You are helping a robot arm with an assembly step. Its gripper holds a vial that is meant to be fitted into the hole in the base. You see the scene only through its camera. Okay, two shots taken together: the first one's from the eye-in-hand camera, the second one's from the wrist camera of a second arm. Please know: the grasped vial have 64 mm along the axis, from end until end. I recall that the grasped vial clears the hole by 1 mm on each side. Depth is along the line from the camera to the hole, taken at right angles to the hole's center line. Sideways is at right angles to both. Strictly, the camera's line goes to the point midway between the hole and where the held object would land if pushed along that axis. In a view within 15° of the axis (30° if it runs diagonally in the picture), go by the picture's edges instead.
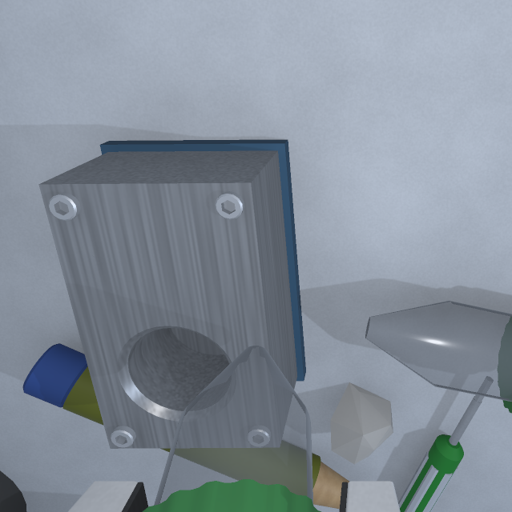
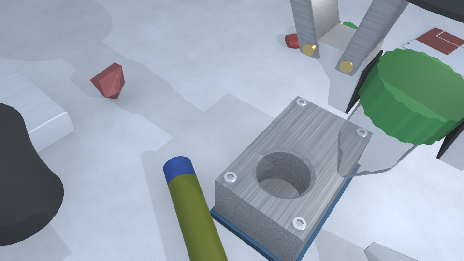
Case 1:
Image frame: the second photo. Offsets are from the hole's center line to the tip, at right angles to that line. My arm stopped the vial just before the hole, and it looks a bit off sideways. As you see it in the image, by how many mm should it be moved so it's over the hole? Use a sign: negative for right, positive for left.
+27.6 mm
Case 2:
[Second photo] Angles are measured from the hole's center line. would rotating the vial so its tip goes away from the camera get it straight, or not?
no
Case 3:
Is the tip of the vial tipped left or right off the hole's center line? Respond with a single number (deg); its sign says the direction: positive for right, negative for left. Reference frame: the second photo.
-9
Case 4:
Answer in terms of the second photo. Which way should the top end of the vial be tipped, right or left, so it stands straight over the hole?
It should be tipped left.
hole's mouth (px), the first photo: (177, 375)
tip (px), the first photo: (255, 356)
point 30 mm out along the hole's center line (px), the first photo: (123, 466)
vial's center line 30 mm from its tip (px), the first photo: (242, 452)
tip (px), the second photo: (343, 171)
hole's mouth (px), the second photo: (283, 171)
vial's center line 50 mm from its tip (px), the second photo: (401, 107)
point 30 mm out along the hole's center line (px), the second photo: (294, 133)
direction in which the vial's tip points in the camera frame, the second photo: [-0.16, 0.58, 0.80]
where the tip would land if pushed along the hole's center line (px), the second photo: (338, 181)
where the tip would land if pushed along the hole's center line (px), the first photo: (262, 337)
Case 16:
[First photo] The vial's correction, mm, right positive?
-16.3 mm
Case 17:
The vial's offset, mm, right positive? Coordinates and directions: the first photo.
16.3 mm
